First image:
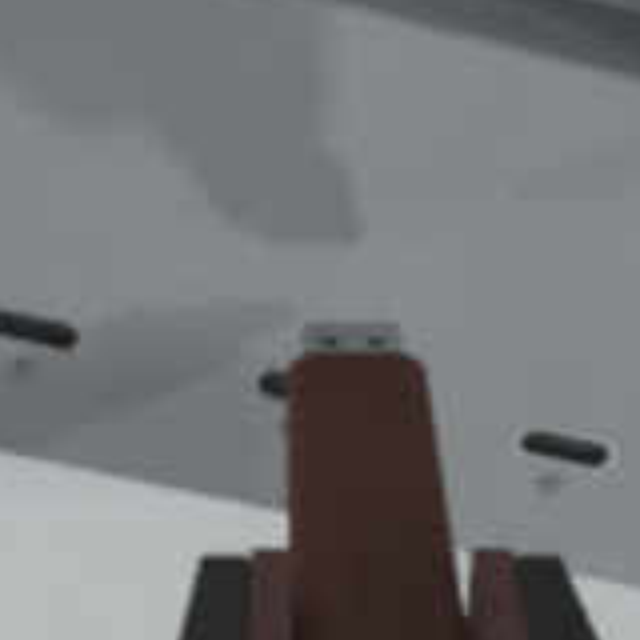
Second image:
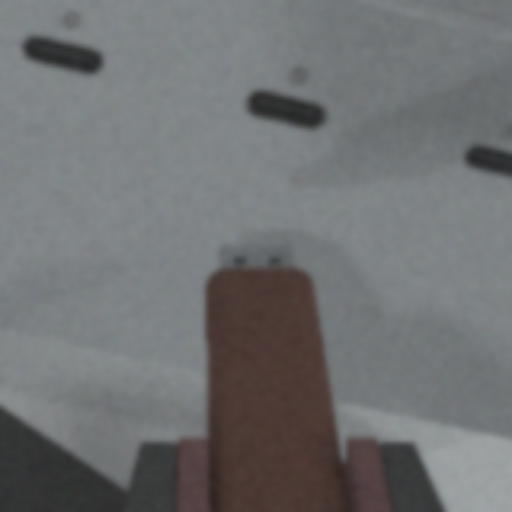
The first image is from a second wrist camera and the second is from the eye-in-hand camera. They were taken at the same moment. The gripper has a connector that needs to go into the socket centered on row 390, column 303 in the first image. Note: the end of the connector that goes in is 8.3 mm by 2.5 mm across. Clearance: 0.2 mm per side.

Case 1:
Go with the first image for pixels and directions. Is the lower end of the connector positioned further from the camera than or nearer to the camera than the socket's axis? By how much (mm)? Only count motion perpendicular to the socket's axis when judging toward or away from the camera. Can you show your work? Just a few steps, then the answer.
The first image: tip at x=351, y=332, socket at x=303, y=390
The second image: tip at x=255, y=252, socket at x=286, y=110
Let g be the gap along the axis, d the offset away from the first image's camera, and s the offset to the right in the first image
s ≈ 4.4 mm
In the first image it looks -4.5 mm out along the axis: 0.59 g + 0.8 d - 0.02 s = -4.5
In the second image it looks 14.5 mm out along the axis: 0.45 g - 0.89 d - 0.1 s = 14.5
Solving: g = 9.1 mm, d = -12.2 mm
Answer: 12.2 mm nearer

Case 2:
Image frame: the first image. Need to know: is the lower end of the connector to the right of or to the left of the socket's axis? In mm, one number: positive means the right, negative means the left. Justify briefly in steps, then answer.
Tip at x=351, y=332, socket at x=303, y=390
Gap along the axis ≈ 9.1 mm
Pushed straight in, it lands at x=346, y=272
Its miss has a component of 48.9 px to the right
Scale that way ≈ 11.23 px/mm
Offset = 48.9 / 11.23 = 4.4 mm
Answer: 4.4

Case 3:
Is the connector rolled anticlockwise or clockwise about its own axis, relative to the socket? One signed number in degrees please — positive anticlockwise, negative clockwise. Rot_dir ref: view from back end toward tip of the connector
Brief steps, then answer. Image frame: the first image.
Across its tip, its midline runs from x=301, y=332 to x=401, y=332
Matched to the socket, that would run from x=303, y=321 to x=398, y=342
So it's rolled about 15° anticlockwise
Answer: 15

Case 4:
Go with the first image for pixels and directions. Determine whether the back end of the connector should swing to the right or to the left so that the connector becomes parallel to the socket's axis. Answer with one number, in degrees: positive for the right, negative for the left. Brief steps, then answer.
Tip at x=351, y=332
30 mm back along its center line: x=374, y=599
If it were straight, that would be at x=374, y=599
The difference has a component of 0.0 px to the right
At about 15.56 px/mm, that's 0.0 / 15.56 = 0.0 mm
Its back end leans asin(0.0 / 30) = 0° that way
Answer: 0

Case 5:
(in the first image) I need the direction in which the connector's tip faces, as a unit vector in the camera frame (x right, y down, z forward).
[0.00, -0.41, 0.91]

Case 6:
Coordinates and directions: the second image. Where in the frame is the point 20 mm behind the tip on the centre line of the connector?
x=266, y=375

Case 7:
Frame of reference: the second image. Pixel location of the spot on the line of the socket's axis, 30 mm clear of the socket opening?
x=312, y=265

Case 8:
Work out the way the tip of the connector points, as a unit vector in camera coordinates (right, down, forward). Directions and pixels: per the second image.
[0.00, -0.41, 0.91]

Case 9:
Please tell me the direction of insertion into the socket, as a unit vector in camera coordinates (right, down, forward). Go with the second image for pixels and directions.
[0.00, -0.41, 0.91]

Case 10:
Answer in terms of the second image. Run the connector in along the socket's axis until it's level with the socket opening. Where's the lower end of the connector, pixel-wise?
x=251, y=208

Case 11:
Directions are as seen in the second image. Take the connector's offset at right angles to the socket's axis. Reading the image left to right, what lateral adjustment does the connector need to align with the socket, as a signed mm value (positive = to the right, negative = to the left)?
+5.2 mm
